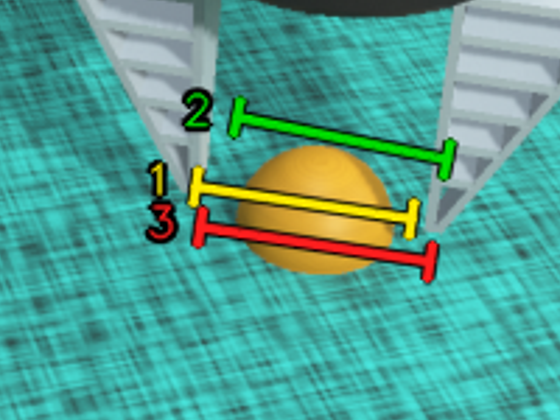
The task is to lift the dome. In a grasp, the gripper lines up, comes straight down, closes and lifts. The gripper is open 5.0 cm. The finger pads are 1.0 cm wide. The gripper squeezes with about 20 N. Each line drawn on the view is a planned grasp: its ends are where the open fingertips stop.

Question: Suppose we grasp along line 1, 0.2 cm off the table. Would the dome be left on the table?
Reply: No
